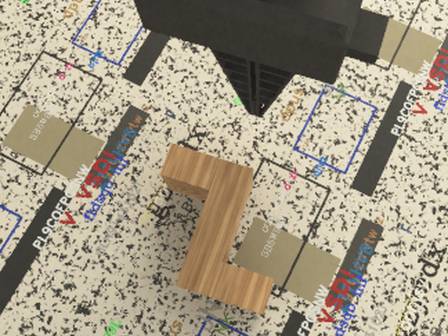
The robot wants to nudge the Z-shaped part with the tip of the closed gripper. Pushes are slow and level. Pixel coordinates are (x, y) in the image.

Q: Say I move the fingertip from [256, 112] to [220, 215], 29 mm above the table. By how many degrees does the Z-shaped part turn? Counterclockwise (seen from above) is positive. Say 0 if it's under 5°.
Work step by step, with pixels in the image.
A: In the image, it goes mostly down.
The center of mass is at [217, 230]. Projected to the push's height, it's at [216, 226].
The push's line passes through the center of mass.
Pushing down, through the center of mass, slides it with almost no turn.
Answer: 0
